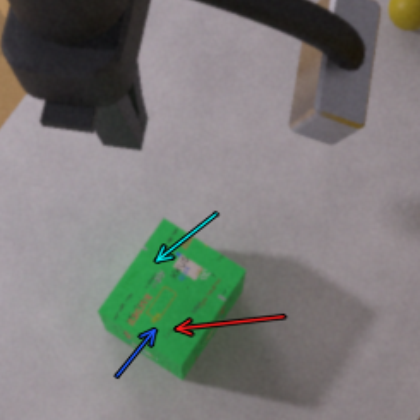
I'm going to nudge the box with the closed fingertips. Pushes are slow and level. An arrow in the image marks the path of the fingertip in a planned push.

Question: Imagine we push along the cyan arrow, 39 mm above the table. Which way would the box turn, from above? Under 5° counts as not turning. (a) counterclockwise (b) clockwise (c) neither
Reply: a
